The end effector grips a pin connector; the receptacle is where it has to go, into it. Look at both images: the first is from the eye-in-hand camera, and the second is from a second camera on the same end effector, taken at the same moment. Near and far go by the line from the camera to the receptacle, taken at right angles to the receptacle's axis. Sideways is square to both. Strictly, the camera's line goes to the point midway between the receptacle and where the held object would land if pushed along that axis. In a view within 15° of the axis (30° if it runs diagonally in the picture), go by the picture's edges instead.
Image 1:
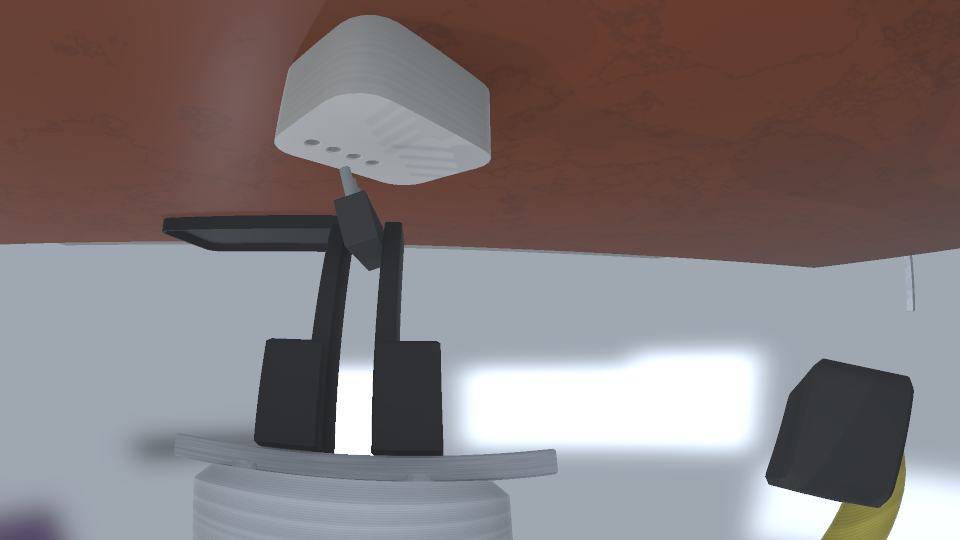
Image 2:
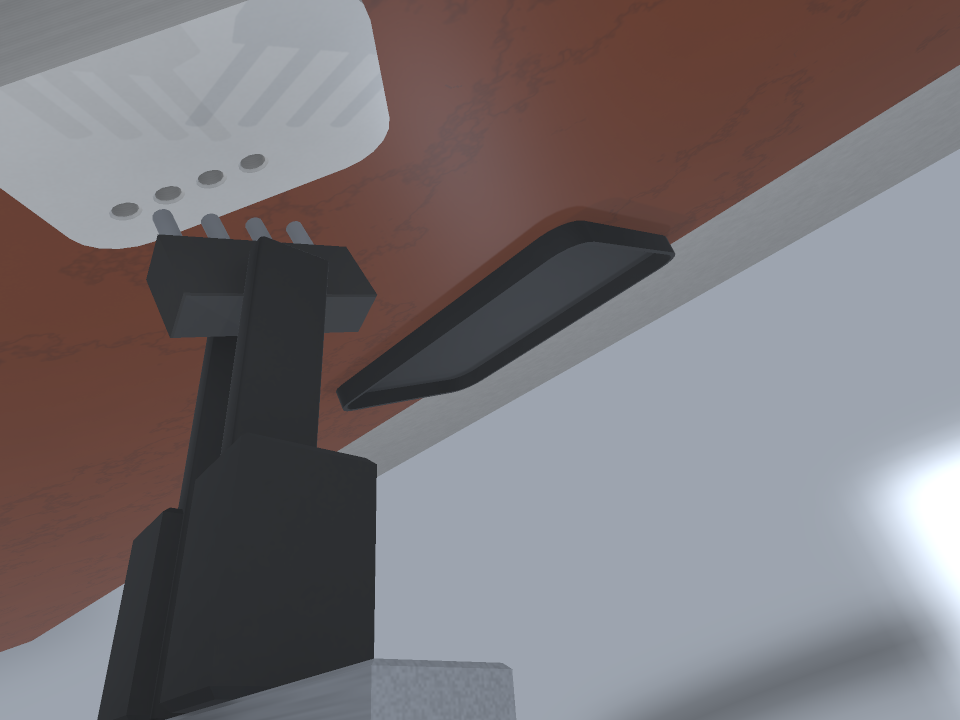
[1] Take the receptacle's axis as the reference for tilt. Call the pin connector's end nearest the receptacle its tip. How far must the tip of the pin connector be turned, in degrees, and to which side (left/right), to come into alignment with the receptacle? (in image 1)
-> 16 degrees, right

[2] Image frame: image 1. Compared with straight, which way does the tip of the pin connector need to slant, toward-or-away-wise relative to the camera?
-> Toward the camera

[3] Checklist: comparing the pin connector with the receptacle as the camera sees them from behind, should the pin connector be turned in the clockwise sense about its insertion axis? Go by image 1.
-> No

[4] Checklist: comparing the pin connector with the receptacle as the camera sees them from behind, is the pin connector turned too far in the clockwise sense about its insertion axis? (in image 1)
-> Yes

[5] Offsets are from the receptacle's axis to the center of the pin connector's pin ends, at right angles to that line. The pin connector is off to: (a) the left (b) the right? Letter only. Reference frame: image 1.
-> b

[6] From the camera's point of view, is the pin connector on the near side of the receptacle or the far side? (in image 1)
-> The far side.

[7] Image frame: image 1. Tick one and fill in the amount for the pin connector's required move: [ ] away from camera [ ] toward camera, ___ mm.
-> Toward camera, 3 mm

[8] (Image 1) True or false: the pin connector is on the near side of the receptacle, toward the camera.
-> False
